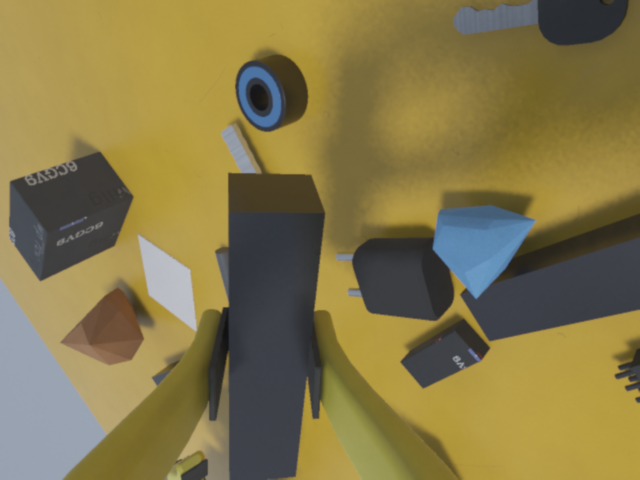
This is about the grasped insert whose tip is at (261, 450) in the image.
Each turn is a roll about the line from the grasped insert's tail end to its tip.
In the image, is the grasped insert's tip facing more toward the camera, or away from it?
Away
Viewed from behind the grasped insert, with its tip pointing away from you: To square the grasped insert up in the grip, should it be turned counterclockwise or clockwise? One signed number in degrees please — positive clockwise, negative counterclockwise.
5
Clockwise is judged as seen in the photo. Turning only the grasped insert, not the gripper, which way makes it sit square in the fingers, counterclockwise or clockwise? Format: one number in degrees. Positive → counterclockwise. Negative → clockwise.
-5
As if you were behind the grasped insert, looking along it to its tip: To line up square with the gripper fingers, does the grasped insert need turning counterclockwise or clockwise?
Clockwise
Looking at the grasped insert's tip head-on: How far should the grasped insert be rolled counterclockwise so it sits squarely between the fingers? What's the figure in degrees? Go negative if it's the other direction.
5
